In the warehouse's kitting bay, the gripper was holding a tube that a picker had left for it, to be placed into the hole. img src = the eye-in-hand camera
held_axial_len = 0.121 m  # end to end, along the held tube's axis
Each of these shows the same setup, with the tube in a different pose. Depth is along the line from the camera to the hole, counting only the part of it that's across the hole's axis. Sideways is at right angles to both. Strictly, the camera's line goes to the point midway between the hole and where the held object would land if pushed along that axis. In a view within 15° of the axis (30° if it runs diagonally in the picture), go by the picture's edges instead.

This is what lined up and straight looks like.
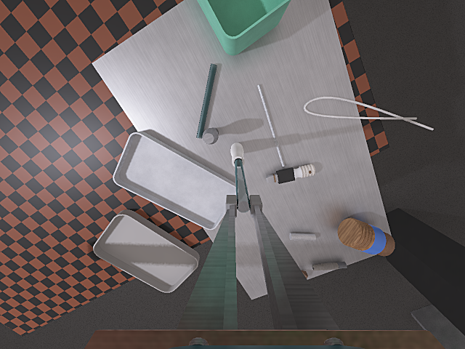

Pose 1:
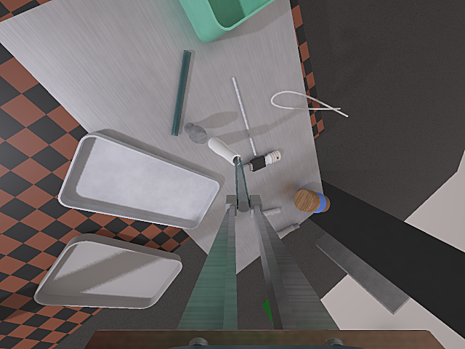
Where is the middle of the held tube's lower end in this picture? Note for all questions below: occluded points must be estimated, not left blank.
(238, 162)
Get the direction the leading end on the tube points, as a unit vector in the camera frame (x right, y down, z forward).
[0.00, -0.33, 0.94]

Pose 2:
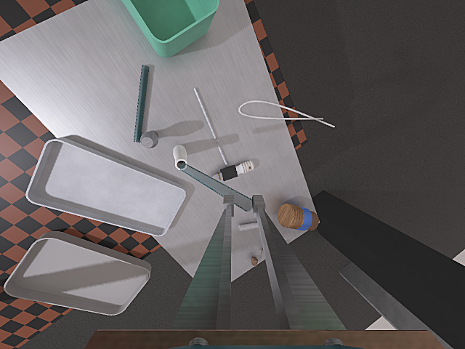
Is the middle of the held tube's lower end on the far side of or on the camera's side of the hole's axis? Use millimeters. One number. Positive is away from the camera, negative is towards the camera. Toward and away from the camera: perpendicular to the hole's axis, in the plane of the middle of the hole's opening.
-5.2
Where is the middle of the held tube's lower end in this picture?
(183, 167)
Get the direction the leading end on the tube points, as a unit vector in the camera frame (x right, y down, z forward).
[-0.61, -0.27, 0.74]
